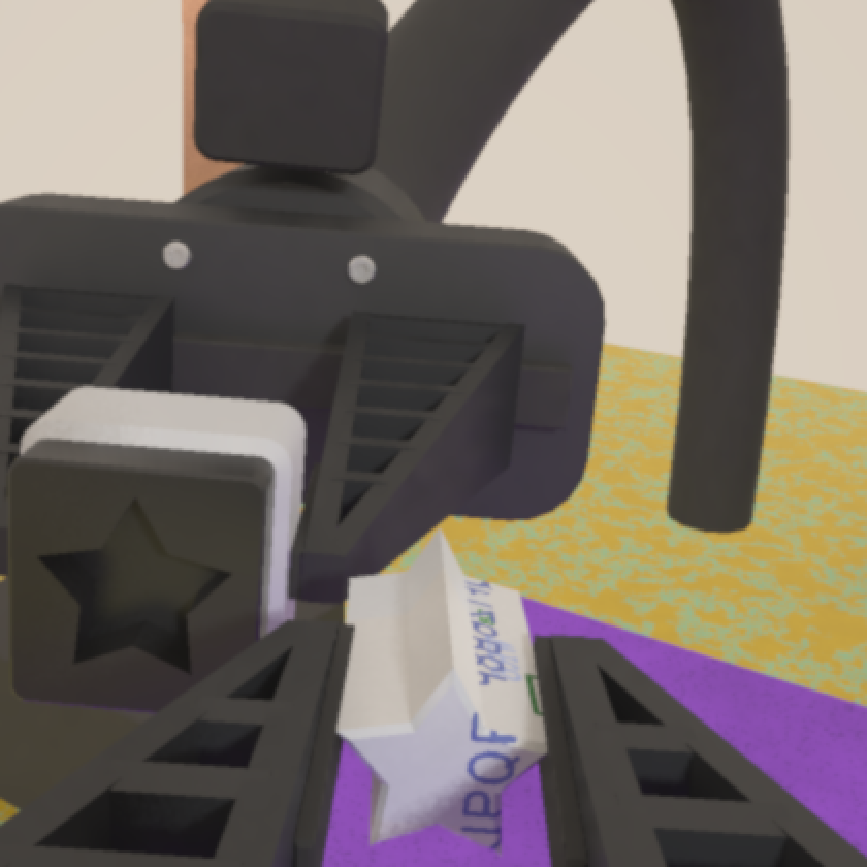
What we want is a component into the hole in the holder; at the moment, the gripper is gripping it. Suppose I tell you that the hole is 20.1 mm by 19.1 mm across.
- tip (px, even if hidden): x=431, y=607
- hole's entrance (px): x=133, y=594
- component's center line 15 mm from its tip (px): x=437, y=683
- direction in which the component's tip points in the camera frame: [0.02, -0.26, 0.97]
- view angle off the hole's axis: 29 deg
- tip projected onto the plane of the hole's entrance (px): x=431, y=601

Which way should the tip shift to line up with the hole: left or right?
left

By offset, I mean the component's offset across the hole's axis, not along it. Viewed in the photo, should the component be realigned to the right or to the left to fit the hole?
Left

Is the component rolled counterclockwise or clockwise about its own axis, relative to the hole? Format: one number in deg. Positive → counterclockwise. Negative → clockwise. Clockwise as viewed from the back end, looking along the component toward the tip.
0

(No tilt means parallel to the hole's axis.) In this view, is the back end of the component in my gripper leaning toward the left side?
No

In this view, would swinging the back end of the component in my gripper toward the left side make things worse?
No
